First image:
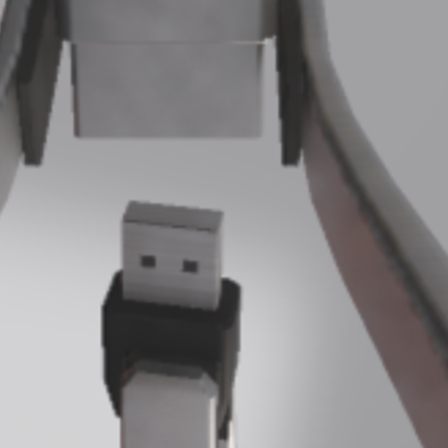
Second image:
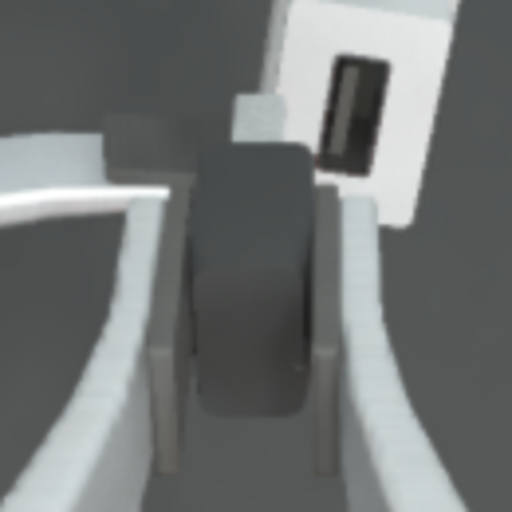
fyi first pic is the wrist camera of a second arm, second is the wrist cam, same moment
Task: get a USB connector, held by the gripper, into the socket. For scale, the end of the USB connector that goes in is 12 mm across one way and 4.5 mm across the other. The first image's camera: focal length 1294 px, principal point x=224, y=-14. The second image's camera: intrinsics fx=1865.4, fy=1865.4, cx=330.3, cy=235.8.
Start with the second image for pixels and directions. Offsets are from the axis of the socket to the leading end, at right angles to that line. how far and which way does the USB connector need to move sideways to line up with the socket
8.1 mm right

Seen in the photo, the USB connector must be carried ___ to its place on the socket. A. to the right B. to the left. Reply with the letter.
A

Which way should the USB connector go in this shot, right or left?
It should go right.

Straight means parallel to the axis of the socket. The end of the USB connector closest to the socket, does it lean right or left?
It leans left.

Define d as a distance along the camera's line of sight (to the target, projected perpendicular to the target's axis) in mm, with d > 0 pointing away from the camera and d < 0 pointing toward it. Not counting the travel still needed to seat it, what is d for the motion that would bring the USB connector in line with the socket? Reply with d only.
1.0

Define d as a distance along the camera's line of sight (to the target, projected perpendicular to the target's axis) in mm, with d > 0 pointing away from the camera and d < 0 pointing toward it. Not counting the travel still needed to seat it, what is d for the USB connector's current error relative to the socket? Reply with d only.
-1.0

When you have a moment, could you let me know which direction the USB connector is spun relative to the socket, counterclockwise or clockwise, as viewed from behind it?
Counterclockwise

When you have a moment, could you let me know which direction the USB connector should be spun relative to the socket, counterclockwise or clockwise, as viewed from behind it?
Clockwise

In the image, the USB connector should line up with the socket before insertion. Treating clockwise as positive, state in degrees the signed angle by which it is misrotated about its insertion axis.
-9°
